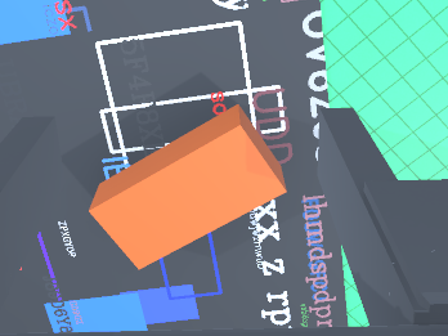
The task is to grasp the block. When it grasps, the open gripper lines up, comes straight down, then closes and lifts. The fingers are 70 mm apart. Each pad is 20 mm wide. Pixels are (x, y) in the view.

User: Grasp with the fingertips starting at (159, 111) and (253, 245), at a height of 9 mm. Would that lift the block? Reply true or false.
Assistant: true
